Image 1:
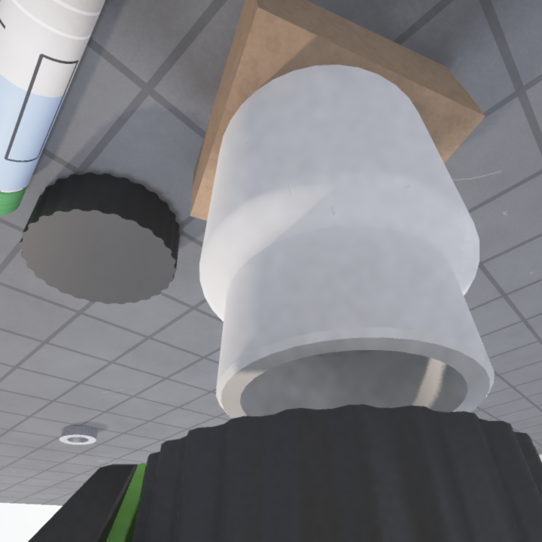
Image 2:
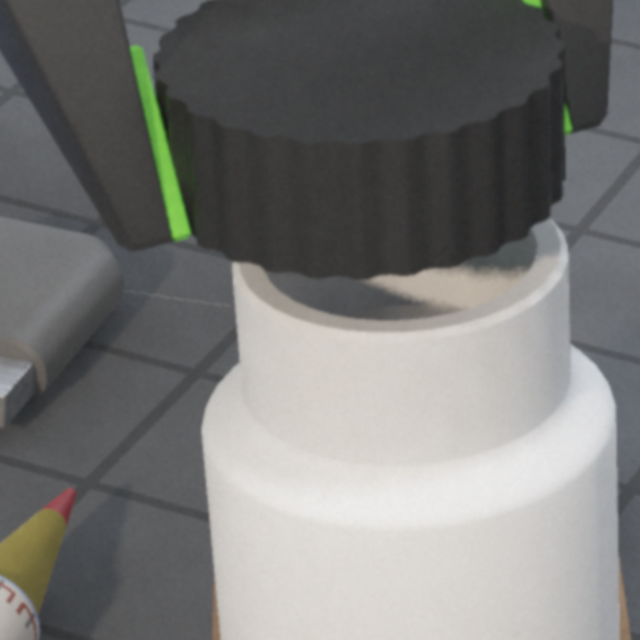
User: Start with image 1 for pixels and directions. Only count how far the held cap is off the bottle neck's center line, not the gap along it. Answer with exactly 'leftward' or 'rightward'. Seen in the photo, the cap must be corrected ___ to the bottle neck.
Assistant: rightward
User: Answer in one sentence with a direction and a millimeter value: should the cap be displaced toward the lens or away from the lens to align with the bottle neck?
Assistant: It should be displaced 1.5 mm away from the lens.
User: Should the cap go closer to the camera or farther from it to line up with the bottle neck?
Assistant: Farther
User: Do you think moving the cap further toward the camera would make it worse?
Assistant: Yes
